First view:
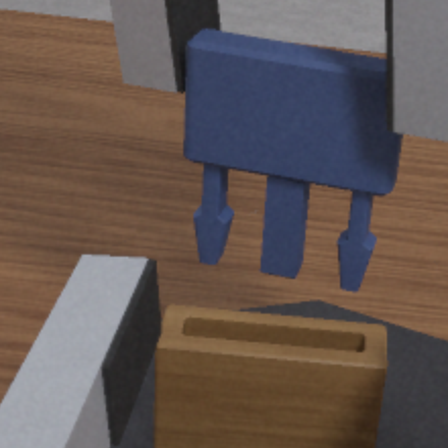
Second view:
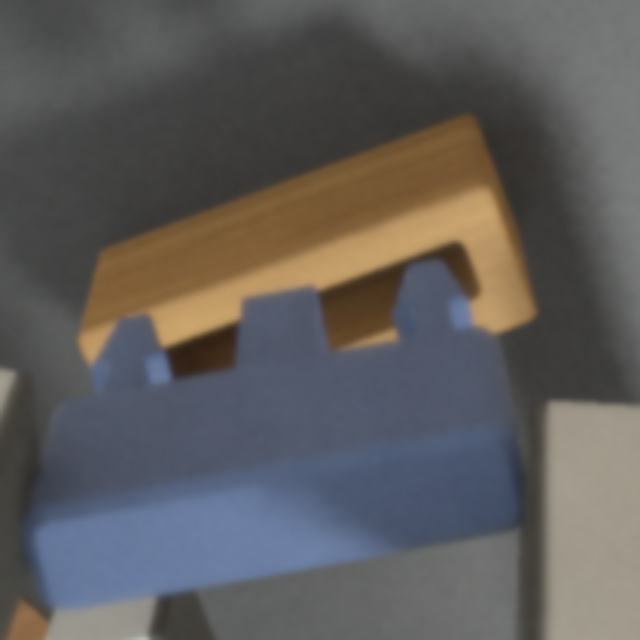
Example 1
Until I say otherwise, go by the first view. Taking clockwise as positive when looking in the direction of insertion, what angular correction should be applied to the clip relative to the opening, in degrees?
-10°

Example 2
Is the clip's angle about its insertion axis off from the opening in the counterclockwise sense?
No.

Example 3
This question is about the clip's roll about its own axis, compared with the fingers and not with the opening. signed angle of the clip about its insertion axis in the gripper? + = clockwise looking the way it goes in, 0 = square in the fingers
-13°

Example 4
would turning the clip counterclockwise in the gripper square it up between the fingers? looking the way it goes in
no

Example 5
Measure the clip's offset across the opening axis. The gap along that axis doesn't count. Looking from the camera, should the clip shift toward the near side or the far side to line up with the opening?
Near side
